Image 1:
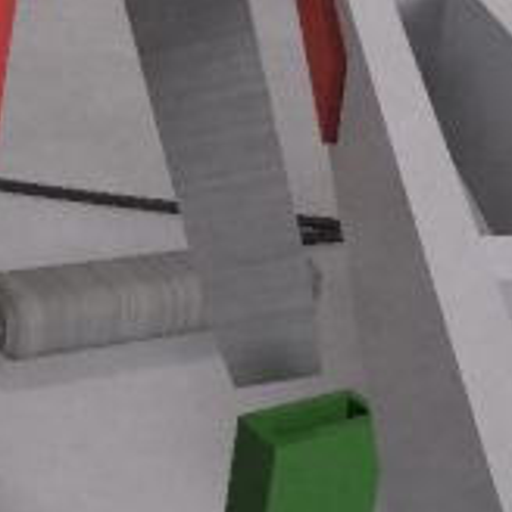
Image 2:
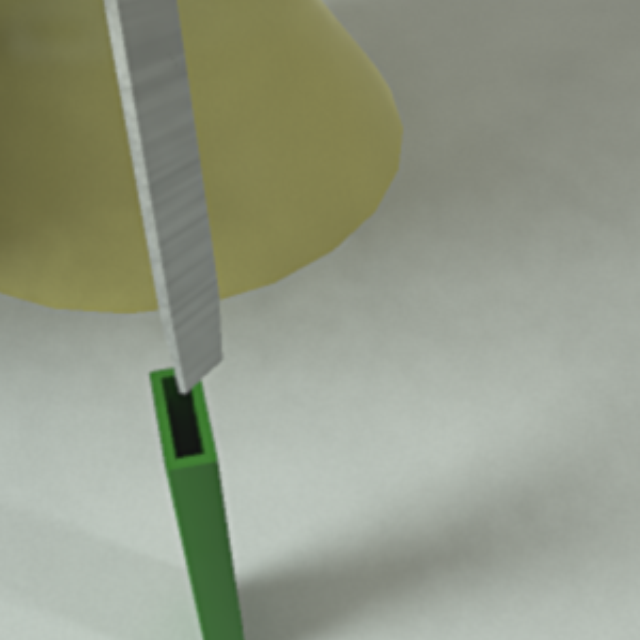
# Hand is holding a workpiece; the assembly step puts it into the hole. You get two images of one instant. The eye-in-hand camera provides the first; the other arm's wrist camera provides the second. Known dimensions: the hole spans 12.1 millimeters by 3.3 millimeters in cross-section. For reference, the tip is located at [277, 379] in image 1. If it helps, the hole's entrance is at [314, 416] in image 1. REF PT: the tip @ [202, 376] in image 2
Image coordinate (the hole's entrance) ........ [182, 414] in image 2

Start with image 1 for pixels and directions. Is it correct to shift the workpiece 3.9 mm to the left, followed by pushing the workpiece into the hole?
No. That move goes the wrong way. Tilt the workpiece's tail end 16° to the right and 17° away from the viewer, pivoting on its tip. Roll it 35° anticlockwise, as seen from its tail end. Move the workpiece 3.9 mm to the right. Then slide it straight in.
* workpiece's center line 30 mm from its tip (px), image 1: [214, 115]
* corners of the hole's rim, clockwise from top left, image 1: [254, 420], [349, 396], [372, 412], [277, 438]
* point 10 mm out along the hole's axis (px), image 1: [329, 321]
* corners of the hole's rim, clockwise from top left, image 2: [160, 377], [189, 372], [205, 454], [175, 459]
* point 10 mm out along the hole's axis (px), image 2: [170, 352]
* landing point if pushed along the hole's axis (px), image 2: [205, 392]
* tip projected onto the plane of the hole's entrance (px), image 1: [274, 406]
